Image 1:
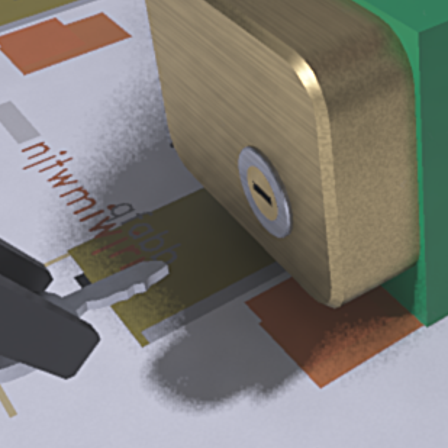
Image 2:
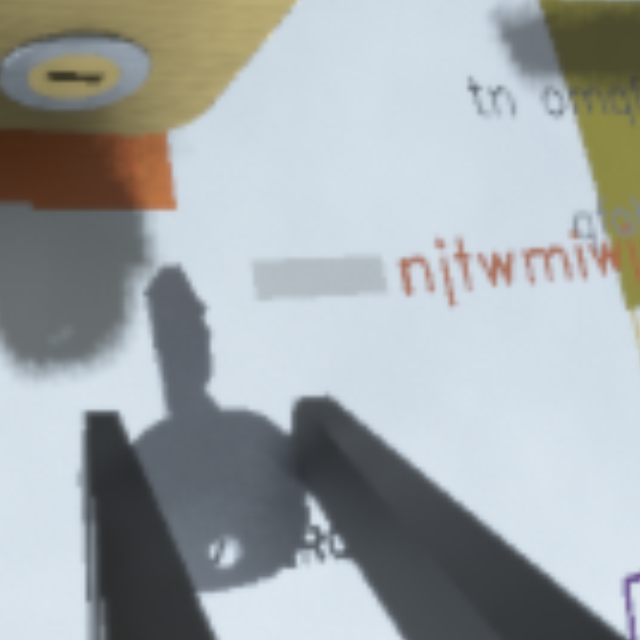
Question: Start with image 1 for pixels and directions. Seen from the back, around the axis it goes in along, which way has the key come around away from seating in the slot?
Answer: Counterclockwise

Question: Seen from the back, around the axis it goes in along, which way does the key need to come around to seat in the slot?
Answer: Clockwise

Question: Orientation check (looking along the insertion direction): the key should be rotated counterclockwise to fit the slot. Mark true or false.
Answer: False

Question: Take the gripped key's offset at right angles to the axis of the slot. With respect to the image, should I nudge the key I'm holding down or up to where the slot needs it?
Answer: up

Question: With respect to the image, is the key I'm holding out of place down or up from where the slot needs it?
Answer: down

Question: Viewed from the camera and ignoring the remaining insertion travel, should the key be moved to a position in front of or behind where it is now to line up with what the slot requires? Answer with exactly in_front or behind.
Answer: behind

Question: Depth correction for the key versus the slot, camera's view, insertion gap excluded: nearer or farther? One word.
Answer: farther

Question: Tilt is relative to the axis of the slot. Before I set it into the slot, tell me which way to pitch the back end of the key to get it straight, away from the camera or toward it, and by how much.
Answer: Away from the camera by 6°

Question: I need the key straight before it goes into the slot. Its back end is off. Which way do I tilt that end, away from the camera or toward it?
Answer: Away from the camera.
